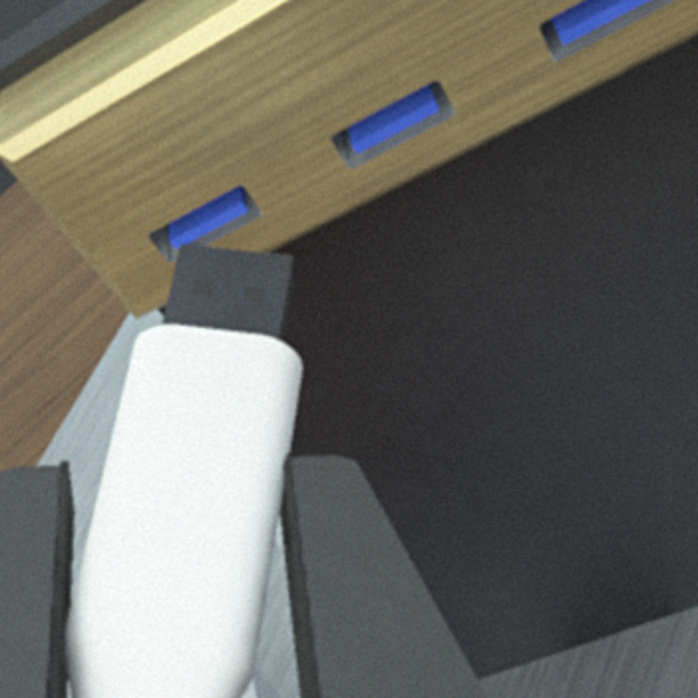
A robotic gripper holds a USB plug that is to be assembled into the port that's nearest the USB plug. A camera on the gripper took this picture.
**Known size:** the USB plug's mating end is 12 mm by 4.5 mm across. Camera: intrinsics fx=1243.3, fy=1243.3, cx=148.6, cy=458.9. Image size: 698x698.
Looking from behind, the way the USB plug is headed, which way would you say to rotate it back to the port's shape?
Counterclockwise.
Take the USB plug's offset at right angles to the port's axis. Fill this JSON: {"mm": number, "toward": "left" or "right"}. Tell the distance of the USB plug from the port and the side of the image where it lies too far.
{"mm": 3.1, "toward": "right"}
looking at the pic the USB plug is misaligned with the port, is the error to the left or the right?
to the right
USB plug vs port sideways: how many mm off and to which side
3.1 mm, right
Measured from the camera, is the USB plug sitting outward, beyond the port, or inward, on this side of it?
Inward
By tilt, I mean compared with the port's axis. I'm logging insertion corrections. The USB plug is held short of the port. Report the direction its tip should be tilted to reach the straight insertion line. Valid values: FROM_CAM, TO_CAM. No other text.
FROM_CAM
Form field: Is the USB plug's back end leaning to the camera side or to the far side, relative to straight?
The back end leans 12° to the far side.
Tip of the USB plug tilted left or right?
Right
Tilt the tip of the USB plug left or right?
Left
